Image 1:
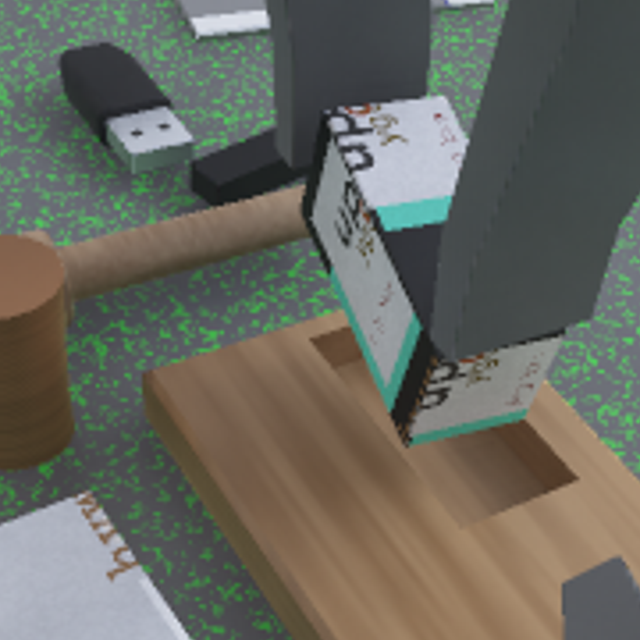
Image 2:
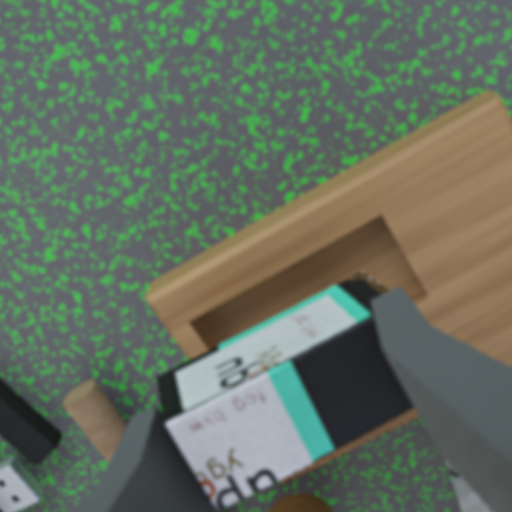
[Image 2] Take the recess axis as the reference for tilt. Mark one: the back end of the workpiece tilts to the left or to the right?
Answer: right

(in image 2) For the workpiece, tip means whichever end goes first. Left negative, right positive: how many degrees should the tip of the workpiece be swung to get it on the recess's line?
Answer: 13°

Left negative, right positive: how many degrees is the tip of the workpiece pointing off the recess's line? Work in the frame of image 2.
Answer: -13°

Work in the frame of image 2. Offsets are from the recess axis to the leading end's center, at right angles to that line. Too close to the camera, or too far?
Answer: Too far.

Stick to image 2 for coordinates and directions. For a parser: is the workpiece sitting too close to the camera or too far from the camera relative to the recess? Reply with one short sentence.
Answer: It is too far from the camera.

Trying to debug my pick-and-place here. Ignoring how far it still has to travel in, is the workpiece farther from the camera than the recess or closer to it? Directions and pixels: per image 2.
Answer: Farther

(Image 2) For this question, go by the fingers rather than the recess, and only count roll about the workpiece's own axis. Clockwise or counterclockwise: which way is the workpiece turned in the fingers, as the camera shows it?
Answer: clockwise

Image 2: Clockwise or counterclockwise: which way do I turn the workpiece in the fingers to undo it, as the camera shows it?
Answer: counterclockwise

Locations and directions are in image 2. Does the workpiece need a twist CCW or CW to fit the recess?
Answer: It needs a 7° twist CCW.

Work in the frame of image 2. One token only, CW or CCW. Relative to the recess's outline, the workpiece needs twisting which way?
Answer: CCW

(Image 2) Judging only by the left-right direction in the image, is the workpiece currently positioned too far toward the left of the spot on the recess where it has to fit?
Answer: Yes

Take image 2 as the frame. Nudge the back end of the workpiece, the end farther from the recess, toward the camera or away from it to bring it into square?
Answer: Away from it
